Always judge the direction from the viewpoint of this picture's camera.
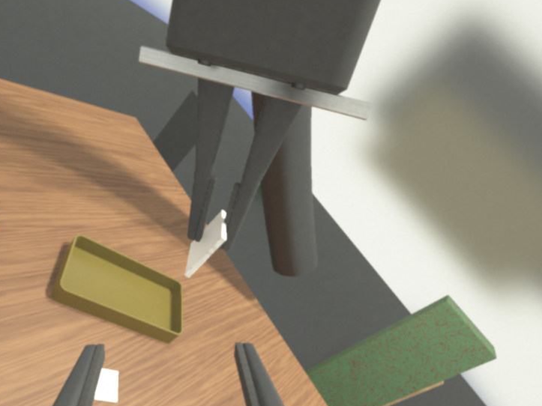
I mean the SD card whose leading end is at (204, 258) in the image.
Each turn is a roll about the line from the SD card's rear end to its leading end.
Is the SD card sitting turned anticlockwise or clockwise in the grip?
clockwise
